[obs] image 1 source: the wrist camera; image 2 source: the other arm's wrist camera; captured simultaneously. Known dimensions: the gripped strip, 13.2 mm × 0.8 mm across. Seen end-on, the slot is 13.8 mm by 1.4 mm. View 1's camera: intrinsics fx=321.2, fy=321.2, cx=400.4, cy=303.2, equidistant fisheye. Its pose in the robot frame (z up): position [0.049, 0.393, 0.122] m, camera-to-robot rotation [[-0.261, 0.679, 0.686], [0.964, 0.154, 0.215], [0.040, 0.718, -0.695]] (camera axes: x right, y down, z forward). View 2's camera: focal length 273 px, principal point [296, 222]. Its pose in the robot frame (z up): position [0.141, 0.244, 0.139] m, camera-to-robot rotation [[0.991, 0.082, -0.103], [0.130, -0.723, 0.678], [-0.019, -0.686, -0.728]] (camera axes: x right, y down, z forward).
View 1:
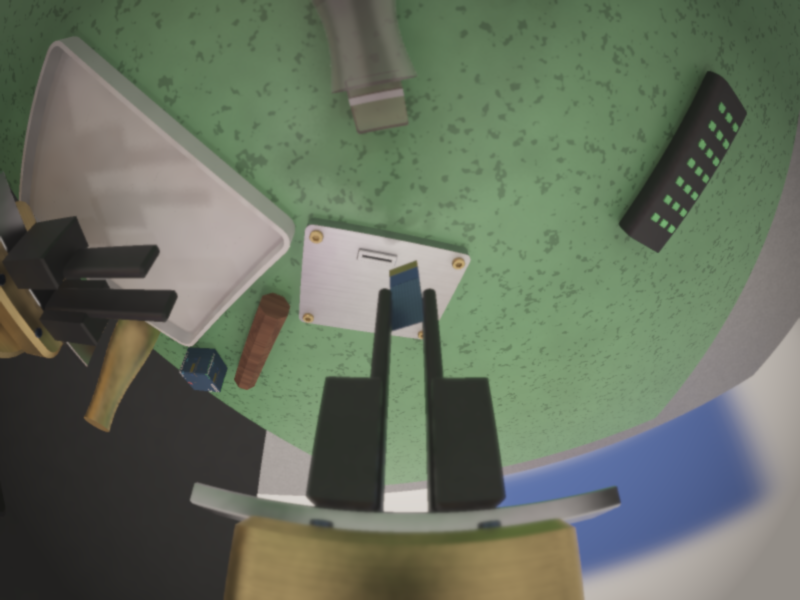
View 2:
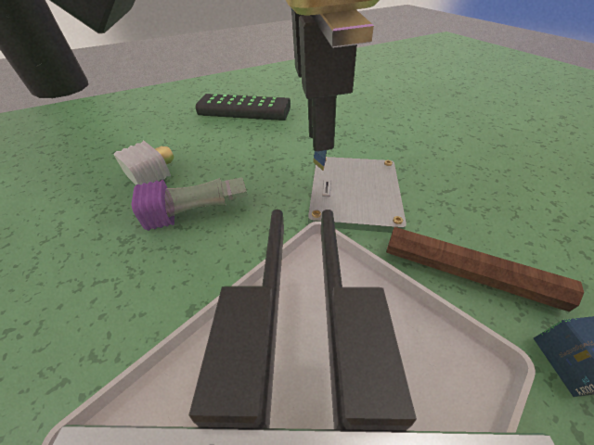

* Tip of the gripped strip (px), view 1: [403, 265]
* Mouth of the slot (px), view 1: [377, 258]
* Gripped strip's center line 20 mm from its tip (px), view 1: [406, 301]
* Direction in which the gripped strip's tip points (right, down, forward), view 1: [-0.06, -0.78, 0.62]
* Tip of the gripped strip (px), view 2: [318, 166]
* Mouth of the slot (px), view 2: [326, 187]
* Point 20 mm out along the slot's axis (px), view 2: [328, 165]
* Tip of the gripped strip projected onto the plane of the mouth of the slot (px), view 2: [317, 178]
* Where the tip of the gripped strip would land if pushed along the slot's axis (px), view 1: [401, 249]
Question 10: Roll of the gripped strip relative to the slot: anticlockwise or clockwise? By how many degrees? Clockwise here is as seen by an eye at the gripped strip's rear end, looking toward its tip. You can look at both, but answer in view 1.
40 deg anticlockwise
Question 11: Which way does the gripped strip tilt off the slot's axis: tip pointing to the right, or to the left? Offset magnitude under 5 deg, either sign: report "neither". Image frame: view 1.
neither
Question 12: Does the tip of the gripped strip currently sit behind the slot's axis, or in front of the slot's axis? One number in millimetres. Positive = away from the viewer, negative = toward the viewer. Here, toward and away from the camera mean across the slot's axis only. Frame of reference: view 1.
-5
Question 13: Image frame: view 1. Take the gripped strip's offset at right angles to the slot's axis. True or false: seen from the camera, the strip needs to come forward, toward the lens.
False
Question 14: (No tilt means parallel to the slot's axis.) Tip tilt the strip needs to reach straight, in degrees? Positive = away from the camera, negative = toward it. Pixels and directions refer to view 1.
+6°
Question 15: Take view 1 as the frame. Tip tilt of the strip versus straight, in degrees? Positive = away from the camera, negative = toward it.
-6°
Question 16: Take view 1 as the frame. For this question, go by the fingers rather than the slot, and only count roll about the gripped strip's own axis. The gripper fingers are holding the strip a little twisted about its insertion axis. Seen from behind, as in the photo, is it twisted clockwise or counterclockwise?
Counterclockwise
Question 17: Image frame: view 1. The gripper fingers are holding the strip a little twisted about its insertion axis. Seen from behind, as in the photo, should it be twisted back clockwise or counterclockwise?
Clockwise
